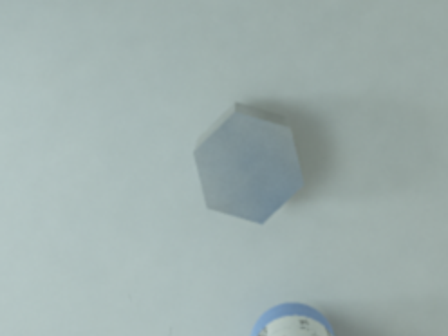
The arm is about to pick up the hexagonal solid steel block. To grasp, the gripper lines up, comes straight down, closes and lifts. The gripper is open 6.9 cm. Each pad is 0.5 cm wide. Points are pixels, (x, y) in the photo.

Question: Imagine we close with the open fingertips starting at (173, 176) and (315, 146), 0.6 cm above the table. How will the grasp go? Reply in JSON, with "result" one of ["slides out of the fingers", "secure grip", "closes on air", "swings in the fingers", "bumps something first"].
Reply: {"result": "secure grip"}
